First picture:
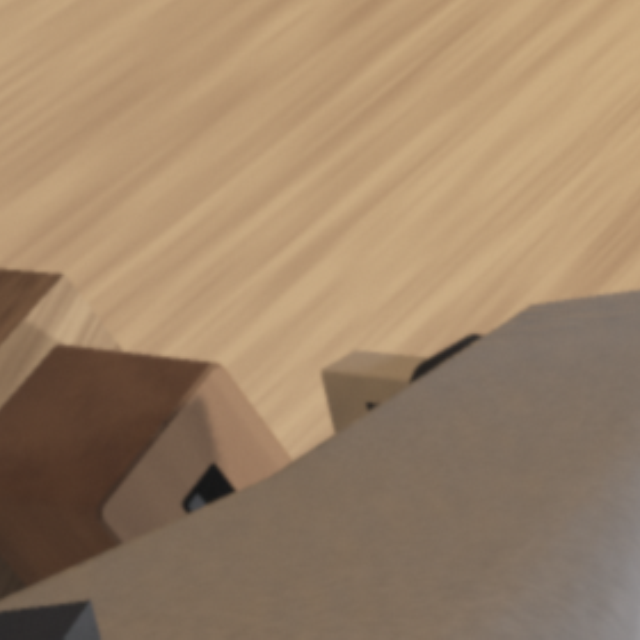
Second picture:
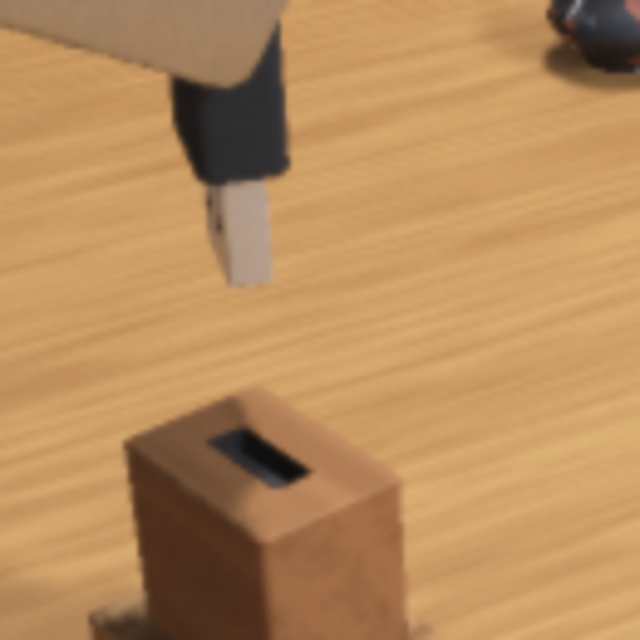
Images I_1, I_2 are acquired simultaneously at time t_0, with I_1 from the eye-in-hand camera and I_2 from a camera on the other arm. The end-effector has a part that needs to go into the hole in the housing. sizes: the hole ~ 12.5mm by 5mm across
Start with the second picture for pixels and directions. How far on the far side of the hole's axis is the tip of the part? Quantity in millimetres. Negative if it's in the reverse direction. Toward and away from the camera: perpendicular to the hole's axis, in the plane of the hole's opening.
+11.0
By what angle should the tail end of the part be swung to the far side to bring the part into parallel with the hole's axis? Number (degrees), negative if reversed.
0
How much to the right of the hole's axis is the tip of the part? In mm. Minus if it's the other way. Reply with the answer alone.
0.0
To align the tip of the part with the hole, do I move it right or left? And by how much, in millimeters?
0.0 mm
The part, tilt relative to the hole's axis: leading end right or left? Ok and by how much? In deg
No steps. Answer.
1 degree left
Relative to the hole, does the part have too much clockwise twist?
Yes.
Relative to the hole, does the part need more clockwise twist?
No.
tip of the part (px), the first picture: (352, 426)
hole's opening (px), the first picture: (232, 528)
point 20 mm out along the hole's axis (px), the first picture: (393, 560)
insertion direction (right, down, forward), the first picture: [-0.78, 0.00, 0.62]
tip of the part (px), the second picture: (240, 261)
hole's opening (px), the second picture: (259, 457)
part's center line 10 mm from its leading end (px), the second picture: (232, 170)
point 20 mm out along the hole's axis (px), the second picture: (243, 283)
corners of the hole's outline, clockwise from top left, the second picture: (204, 441), (244, 425), (316, 472), (275, 491)
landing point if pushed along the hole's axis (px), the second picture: (254, 402)
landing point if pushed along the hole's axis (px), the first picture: (218, 407)
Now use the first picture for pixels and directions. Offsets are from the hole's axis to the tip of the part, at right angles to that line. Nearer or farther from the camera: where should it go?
farther
